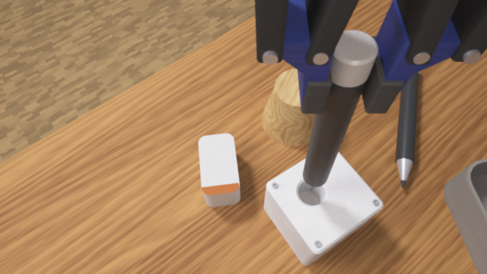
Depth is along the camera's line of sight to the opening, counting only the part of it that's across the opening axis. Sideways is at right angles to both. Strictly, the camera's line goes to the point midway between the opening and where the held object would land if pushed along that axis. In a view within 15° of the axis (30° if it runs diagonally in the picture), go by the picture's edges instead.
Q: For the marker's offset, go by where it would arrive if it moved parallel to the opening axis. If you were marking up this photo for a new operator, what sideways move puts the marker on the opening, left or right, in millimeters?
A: Right, 1.5 mm
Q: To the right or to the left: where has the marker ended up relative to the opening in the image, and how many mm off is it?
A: To the left, 1.5 mm
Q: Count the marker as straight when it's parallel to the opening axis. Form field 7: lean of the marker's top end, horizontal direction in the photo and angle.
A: Left, 3°
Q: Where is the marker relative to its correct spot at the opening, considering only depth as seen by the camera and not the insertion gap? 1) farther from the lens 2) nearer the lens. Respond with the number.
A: 2
